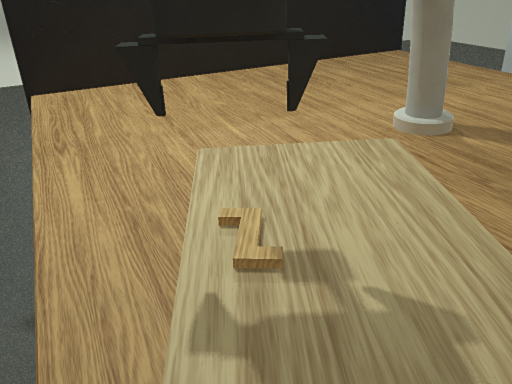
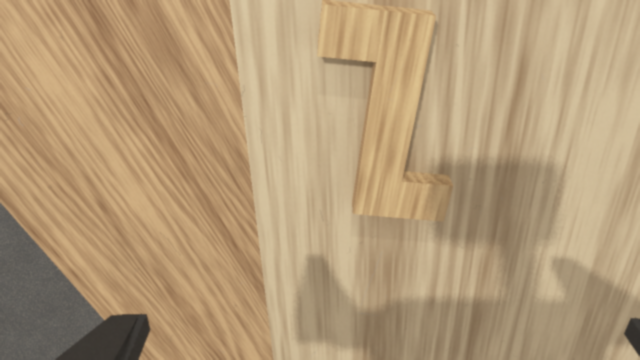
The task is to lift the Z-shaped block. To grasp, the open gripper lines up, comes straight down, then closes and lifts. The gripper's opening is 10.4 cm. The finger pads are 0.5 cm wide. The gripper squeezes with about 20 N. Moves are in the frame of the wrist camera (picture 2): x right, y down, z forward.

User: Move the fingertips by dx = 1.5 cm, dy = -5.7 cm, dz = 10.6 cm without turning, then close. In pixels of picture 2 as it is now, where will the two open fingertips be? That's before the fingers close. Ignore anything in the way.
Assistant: [267, 119] and [507, 121]

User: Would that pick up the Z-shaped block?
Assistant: Yes
